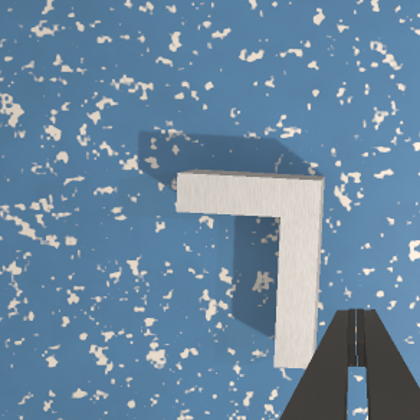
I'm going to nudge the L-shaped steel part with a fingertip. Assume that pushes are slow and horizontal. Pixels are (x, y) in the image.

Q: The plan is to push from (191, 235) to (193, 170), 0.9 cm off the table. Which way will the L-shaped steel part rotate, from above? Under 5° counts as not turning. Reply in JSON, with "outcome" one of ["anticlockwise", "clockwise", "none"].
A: {"outcome": "clockwise"}
